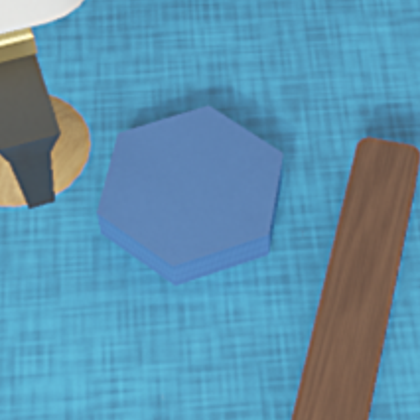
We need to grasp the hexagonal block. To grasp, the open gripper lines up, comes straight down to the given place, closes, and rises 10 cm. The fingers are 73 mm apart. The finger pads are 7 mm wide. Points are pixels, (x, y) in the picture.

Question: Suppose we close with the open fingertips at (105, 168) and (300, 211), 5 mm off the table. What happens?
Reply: It's held firmly, and lifts cleanly.
